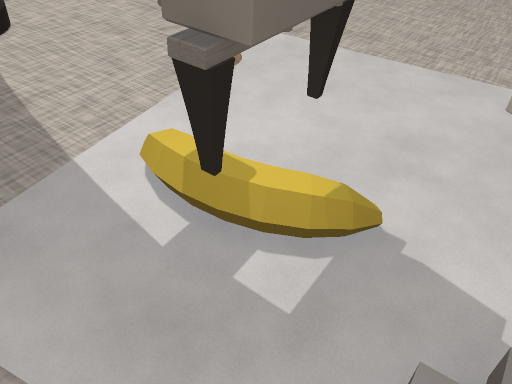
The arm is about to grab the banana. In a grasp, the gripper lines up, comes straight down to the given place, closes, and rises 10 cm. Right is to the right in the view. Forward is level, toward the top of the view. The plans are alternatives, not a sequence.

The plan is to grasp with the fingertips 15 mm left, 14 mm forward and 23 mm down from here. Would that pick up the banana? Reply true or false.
false

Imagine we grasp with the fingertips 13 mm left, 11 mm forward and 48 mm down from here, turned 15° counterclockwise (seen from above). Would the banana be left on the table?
No

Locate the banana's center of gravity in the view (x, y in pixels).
[238, 184]

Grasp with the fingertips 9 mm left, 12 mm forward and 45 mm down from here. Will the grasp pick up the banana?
Yes

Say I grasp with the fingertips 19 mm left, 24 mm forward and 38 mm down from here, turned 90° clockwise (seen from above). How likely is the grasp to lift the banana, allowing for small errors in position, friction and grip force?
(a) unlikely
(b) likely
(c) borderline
a

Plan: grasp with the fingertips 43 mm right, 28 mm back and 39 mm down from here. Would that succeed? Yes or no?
No
